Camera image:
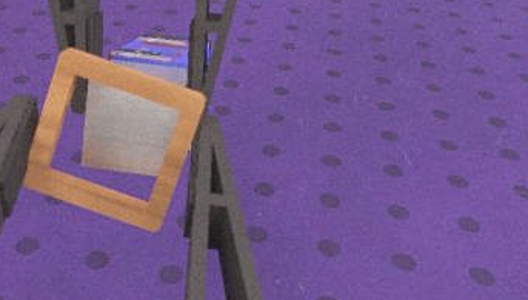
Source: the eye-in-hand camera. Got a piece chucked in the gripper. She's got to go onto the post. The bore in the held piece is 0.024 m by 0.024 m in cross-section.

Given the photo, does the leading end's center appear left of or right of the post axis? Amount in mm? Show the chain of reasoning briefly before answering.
Leading end at [114, 137], post at [132, 126]
Gap along the axis ≈ 11.2 mm
Pushed straight on, it lands at [123, 126]
Its miss has a component of 8.1 px left
Scale that way ≈ 4.07 px/mm
Offset = 8.1 / 4.07 = 2.0 mm
Final answer: Left, 2.0 mm
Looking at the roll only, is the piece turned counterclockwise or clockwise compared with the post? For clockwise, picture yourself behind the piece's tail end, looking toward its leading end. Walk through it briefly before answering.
Across its leading end, its midline runs from [45, 113] to [183, 161]
Matched to the post, that would run from [43, 128] to [186, 146]
So it's rolled about 13° clockwise
Final answer: Clockwise
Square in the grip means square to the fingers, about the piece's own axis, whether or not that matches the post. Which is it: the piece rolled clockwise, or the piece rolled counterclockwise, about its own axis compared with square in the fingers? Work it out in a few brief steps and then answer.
Across its leading end, its midline runs from [45, 113] to [183, 161]
Square in the fingers, that would run from [43, 128] to [186, 146]
So it's rolled about 13° clockwise
Final answer: Clockwise
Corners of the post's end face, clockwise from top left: [89, 73], [185, 85], [174, 178], [81, 166]
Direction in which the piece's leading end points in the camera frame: [0.07, -0.19, 0.98]
